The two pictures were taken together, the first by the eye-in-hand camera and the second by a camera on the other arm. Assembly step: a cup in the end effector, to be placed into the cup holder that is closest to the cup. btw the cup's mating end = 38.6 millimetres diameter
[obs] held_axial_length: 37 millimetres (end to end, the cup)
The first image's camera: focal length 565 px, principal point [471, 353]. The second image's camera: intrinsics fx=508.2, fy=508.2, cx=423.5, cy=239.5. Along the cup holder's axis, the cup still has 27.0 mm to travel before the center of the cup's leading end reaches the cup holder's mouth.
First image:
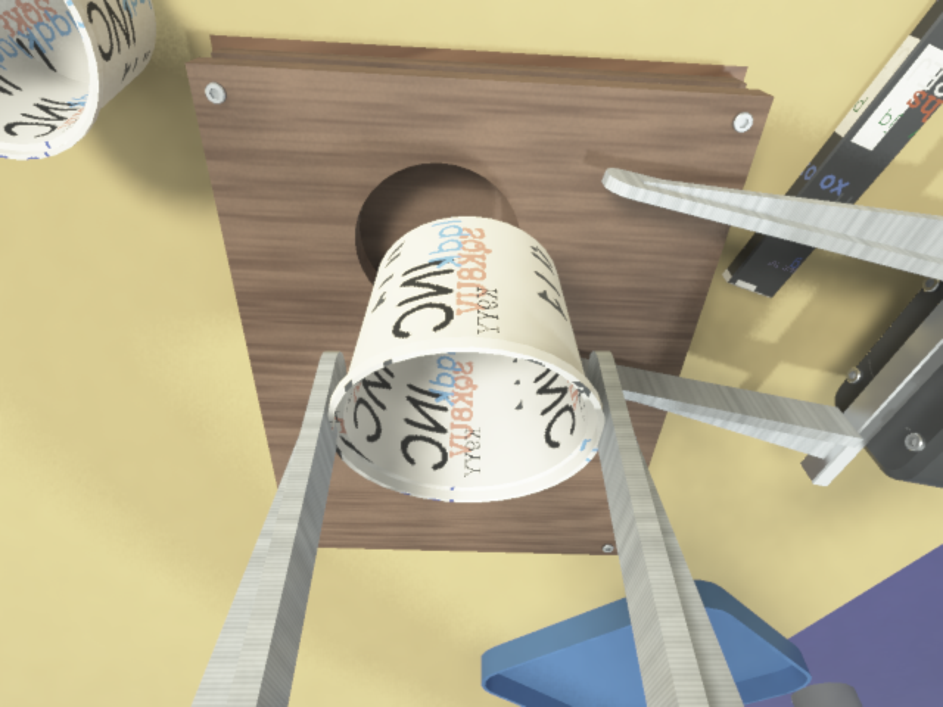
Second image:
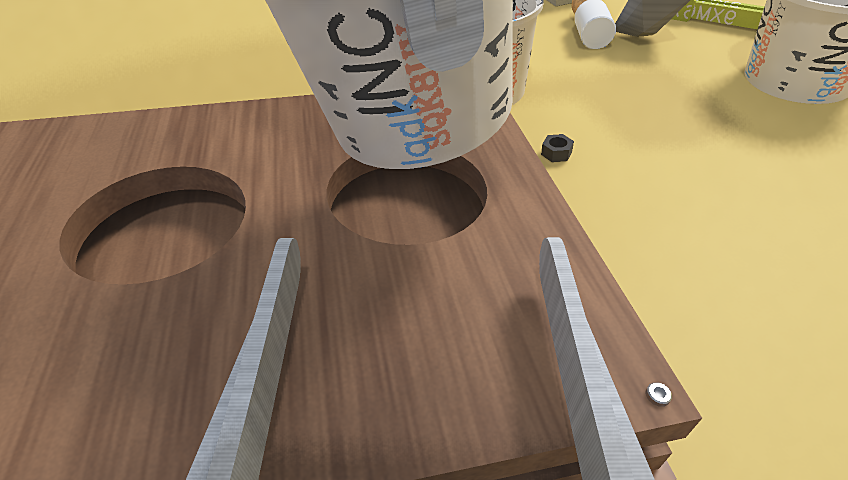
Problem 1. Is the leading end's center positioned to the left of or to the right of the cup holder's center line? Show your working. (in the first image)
Leading end at [467, 292], cup holder at [438, 246]
Gap along the axis ≈ 27.0 mm
Pushed straight in, it lands at [467, 239]
Its miss has a component of 28.9 px to the right
Scale that way ≈ 3.95 px/mm
Offset = 28.9 / 3.95 = 7.3 mm
Answer: right

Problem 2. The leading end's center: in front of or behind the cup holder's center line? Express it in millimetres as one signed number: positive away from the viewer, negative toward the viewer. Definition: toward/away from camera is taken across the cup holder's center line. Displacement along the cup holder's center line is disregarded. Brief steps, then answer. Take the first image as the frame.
The first image: leading end at [467, 292], cup holder at [438, 246]
The second image: leading end at [422, 110], cup holder at [407, 188]
Let g be the gap along the axis, d the offset away from the first image's camera, and s the offset to the right in the first image
s ≈ 7.3 mm
In the first image it looks 9.0 mm out along the axis: 0.42 g + 0.9 d - 0.05 s = 9.0
In the second image it looks 16.7 mm out along the axis: 0.78 g - 0.11 d - 0.62 s = 16.7
Solving: g = 26.9 mm, d = -2.2 mm
Answer: -2.2

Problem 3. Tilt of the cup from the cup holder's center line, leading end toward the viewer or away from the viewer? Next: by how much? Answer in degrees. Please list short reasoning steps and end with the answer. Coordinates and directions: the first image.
Leading end at [467, 292]
30 mm back along its center line: [466, 406]
If it were straight, that would be at [467, 379]
The difference has a component of 30.0 px away from the viewer
At about 4.42 px/mm, that's 30.0 / 4.42 = 6.8 mm
Its rear end leans asin(6.8 / 30) = 13° that way, so its leading end points toward the viewer
Answer: 13 degrees toward
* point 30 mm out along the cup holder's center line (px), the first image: [432, 306]
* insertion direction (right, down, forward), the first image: [-0.01, -0.58, 0.81]
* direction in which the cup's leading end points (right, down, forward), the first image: [0.00, -0.75, 0.66]
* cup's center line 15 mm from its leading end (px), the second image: [406, 45]
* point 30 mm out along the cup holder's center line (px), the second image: [406, 82]
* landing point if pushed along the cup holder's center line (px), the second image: [421, 205]

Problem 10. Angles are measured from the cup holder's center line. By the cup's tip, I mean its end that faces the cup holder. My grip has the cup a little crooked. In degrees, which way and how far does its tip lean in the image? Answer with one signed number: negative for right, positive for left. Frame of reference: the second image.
-13°
